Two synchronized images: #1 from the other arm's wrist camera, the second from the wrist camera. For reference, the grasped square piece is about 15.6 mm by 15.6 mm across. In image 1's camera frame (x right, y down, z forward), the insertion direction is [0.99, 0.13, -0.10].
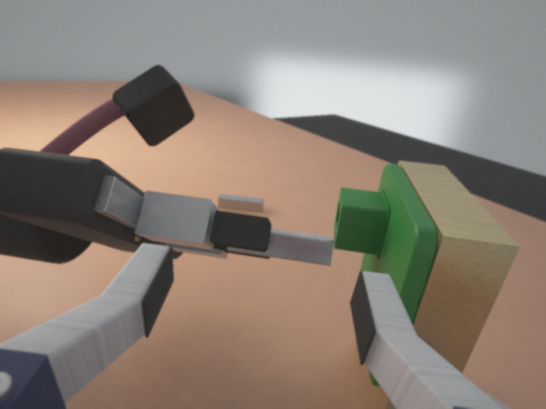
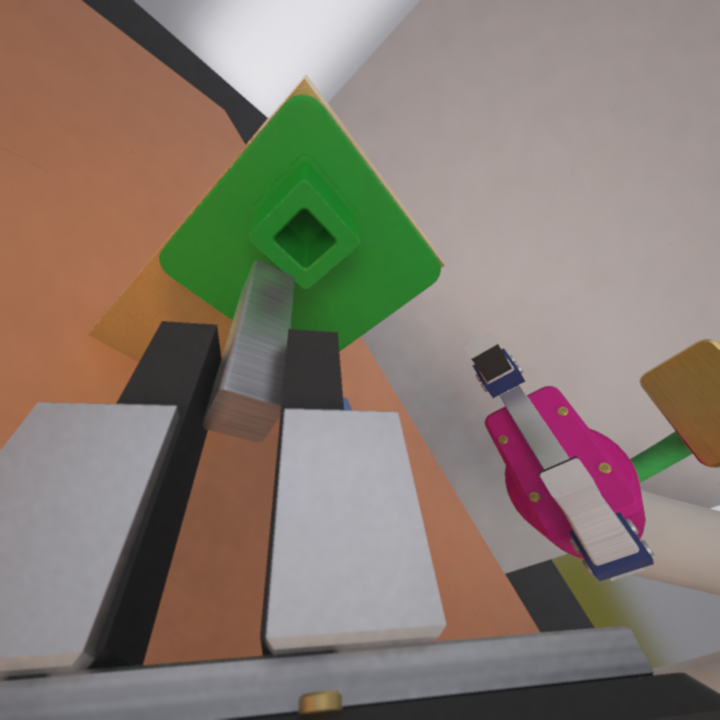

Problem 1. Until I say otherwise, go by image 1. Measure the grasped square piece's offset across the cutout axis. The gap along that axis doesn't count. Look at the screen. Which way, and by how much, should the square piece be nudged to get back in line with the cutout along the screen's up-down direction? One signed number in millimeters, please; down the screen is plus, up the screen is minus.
-21 mm
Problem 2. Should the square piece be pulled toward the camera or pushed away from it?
pulled
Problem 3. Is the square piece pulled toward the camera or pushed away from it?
pushed
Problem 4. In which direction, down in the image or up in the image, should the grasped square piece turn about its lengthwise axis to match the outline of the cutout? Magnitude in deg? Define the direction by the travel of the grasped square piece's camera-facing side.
down, 19°
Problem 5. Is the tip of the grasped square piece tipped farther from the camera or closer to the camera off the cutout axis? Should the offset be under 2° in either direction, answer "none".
none
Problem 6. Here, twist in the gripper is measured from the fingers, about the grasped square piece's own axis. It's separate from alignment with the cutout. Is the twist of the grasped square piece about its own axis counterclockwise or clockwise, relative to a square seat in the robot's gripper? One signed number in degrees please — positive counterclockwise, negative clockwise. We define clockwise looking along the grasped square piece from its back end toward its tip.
-22
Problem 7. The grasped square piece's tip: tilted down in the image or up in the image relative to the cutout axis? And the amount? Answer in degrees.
0°
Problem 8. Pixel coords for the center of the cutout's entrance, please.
[337, 217]
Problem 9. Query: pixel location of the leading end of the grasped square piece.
[331, 250]
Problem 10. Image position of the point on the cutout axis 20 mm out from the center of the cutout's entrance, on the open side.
[303, 212]
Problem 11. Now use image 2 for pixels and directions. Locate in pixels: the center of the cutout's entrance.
[305, 241]
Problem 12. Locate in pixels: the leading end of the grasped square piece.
[268, 285]
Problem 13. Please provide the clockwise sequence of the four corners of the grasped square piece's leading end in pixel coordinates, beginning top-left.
[255, 258], [296, 277], [279, 308], [240, 292]
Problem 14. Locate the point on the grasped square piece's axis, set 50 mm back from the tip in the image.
[249, 379]
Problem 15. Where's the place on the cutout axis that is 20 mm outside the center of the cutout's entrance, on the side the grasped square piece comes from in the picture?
[303, 268]
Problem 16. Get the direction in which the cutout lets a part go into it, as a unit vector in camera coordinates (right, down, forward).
[-0.08, -0.66, 0.74]
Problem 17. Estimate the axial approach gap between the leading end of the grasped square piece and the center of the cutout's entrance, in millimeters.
0 mm
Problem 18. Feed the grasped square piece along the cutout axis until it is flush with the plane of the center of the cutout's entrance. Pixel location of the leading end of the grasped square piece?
[268, 285]
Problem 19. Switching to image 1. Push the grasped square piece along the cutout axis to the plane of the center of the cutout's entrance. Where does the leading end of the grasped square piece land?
[331, 251]
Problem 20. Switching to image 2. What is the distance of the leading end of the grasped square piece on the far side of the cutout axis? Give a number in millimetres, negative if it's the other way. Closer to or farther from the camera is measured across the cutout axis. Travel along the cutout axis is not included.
20
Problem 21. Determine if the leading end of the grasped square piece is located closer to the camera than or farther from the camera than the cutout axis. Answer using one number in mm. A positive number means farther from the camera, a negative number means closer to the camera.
20
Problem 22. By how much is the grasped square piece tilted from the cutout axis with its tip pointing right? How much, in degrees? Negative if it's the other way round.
0
